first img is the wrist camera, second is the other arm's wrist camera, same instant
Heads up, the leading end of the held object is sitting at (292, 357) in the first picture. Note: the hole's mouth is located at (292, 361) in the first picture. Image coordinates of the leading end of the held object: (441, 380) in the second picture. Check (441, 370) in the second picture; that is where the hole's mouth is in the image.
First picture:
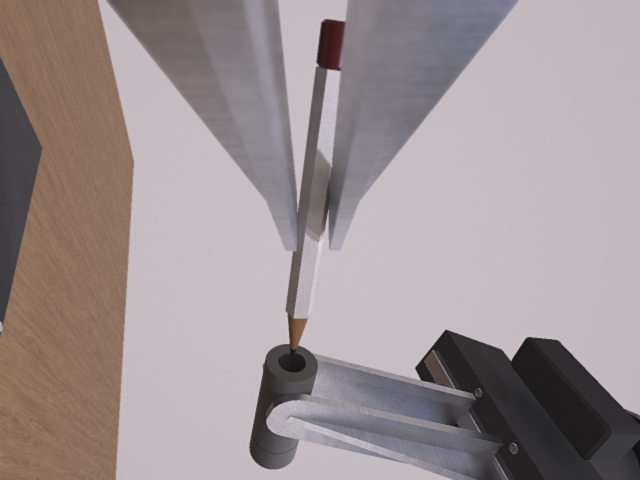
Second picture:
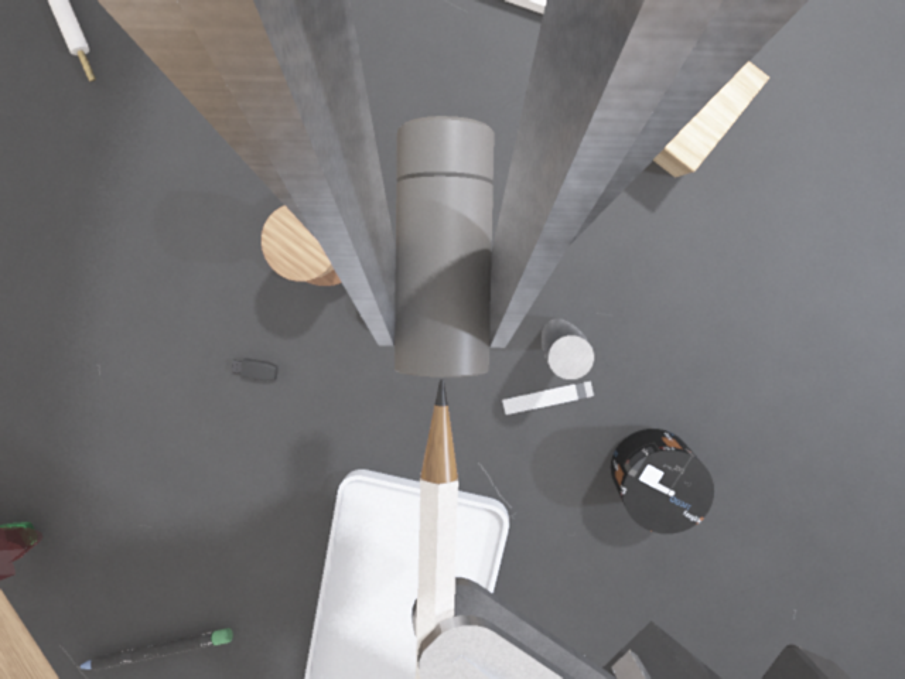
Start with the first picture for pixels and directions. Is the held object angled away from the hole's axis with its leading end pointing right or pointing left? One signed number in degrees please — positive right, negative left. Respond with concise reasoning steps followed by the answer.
Leading end at (292, 357)
50 mm back along its center line: (307, 252)
If it were straight, that would be at (315, 253)
The difference has a component of 8.5 px left
At about 2.8 px/mm, that's 8.5 / 2.8 = 3.0 mm
Its back end leans asin(3.0 / 50) = 3° that way, so its leading end points right
Final answer: 3
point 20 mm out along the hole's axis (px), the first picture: (300, 324)
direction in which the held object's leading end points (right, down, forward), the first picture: [-0.14, 0.88, 0.45]
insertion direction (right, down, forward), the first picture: [-0.20, 0.87, 0.45]
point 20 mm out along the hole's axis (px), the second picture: (440, 453)
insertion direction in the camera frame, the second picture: [0.02, -1.00, -0.07]
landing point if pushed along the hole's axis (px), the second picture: (442, 370)
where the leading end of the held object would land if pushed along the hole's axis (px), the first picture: (291, 361)

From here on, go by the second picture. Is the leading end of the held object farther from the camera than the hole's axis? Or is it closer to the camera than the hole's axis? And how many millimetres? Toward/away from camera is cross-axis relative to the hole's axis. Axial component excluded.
0.4 mm farther
